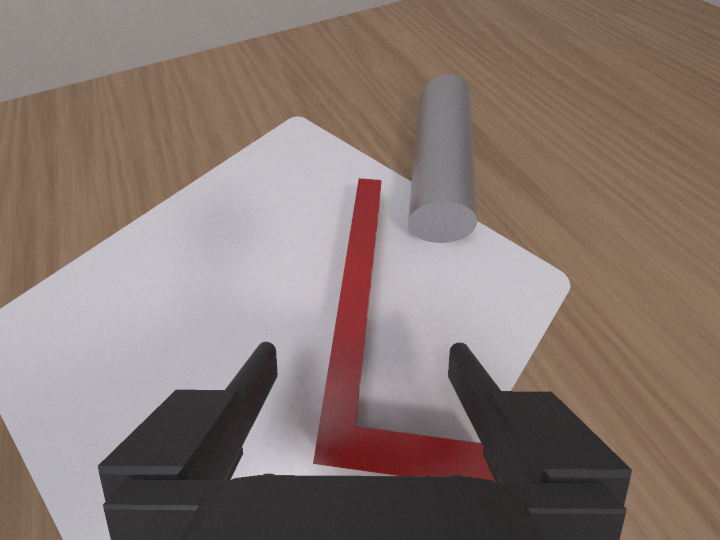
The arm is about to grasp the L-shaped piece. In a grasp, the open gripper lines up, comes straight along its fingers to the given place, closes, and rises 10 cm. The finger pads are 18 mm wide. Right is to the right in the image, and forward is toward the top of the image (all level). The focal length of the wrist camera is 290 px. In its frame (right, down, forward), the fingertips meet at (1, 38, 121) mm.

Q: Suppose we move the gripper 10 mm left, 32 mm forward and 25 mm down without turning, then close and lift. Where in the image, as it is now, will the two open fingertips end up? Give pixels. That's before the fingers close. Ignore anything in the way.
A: (278, 309) and (409, 309)

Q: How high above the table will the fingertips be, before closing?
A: 16 mm

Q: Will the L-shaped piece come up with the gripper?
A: Yes

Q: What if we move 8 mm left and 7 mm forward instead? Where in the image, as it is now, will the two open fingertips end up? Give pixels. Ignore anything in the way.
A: (261, 344) and (427, 345)

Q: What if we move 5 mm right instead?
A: (290, 361) and (460, 361)
